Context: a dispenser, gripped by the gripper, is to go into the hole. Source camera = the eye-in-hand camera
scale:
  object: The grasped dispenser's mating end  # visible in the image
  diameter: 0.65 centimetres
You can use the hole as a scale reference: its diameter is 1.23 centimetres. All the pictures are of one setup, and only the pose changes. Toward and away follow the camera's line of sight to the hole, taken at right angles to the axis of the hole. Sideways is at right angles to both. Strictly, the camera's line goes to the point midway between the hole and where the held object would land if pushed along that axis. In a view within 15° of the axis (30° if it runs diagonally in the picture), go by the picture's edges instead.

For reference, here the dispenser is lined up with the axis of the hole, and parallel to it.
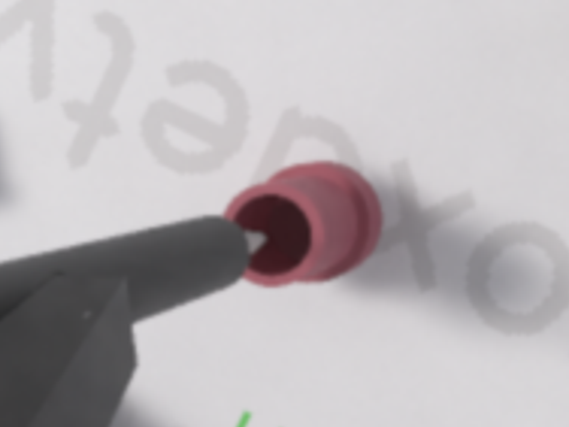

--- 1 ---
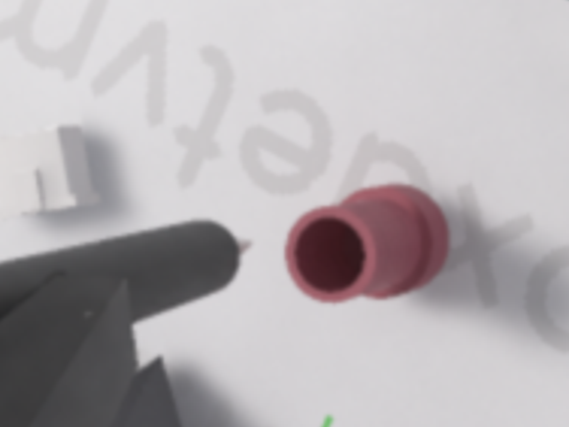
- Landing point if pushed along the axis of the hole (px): (315, 230)

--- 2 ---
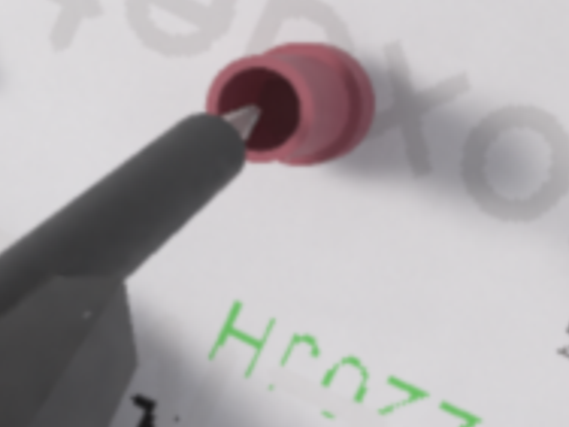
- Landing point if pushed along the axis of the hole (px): (259, 109)

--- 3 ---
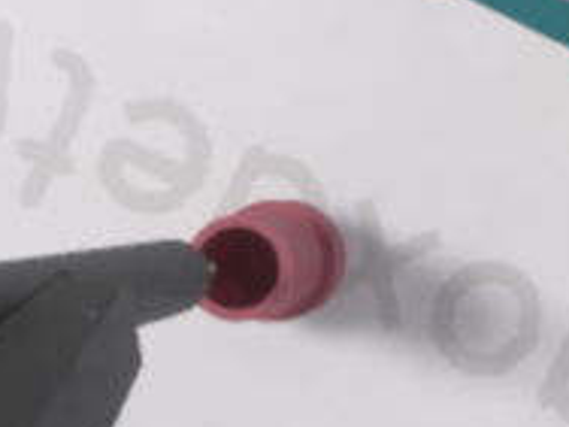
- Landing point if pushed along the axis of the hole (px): (213, 267)

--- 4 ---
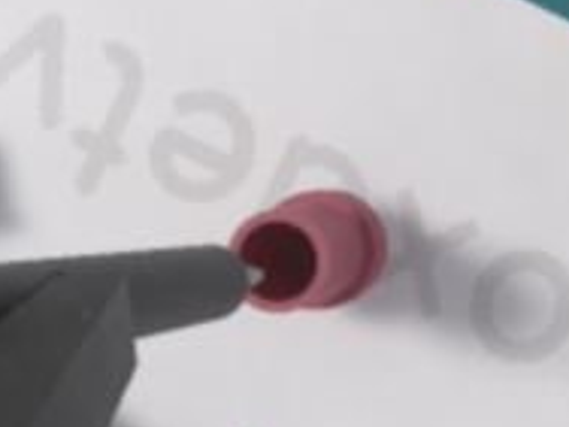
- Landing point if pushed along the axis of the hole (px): (273, 270)

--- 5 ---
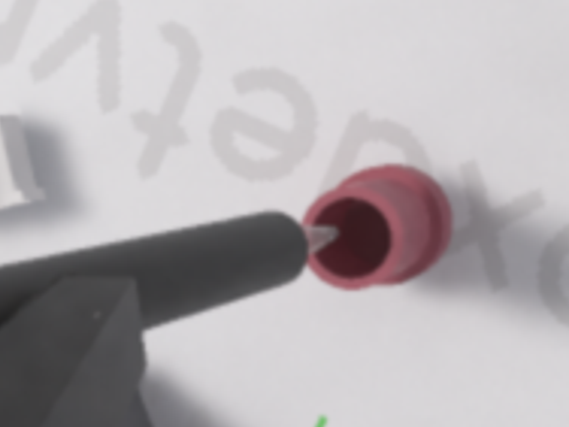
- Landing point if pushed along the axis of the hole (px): (345, 228)

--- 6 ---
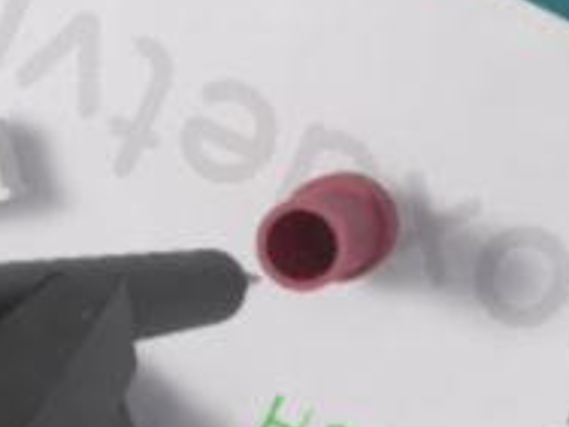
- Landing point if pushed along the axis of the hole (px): (319, 247)
